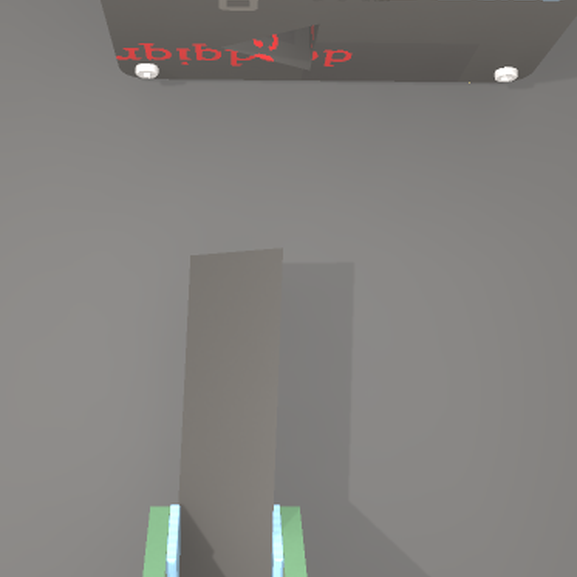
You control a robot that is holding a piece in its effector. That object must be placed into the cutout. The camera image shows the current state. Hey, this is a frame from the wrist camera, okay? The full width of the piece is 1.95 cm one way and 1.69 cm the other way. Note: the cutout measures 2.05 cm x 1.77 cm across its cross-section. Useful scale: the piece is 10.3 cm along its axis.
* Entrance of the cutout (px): [283, 48]
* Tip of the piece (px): [250, 258]
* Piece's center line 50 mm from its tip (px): [239, 526]
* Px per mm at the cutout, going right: 5.3
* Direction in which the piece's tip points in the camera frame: [0.04, -0.99, 0.12]
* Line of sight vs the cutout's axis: 66°
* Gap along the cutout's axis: 39.5 mm
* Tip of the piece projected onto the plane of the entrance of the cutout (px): [250, 57]
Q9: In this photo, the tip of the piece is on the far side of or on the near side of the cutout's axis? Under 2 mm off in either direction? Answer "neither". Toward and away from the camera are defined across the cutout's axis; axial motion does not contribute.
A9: Far side
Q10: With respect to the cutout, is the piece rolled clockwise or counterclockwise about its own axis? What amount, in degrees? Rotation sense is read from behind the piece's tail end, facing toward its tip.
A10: 0°
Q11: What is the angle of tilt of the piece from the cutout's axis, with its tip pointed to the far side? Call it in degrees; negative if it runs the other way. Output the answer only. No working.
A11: 0
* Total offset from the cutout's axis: 7.7 mm
